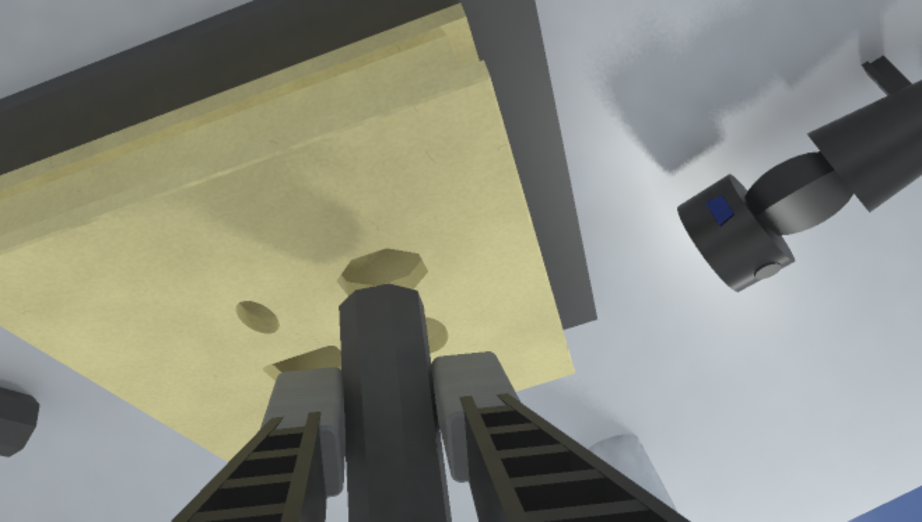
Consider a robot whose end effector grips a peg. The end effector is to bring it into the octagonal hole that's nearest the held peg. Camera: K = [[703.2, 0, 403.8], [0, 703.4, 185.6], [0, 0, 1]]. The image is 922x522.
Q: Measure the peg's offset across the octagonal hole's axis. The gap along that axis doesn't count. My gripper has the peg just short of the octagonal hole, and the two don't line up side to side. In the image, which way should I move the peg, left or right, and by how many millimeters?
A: Right, 1.2 mm

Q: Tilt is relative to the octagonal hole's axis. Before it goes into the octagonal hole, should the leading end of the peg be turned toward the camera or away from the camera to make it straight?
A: away

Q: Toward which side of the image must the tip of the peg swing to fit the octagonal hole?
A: Left

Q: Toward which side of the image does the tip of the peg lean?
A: Right

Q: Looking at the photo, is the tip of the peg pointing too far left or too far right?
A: It's pointing too far right.

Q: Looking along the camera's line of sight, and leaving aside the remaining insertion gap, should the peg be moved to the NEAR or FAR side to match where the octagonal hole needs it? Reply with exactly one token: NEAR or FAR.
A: FAR

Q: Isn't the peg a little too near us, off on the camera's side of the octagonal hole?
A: Yes

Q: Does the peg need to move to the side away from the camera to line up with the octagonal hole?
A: Yes
